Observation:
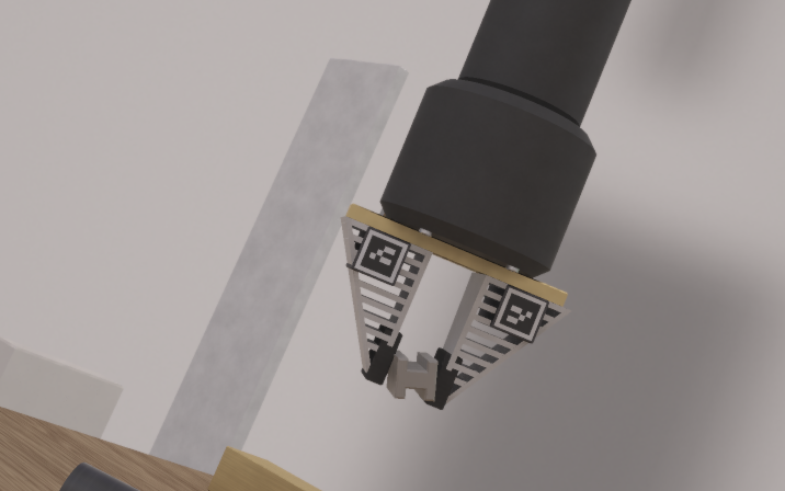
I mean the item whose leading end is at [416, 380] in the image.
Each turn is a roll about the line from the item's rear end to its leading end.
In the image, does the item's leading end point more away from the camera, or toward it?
toward

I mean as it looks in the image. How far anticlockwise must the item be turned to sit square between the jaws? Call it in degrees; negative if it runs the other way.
-18
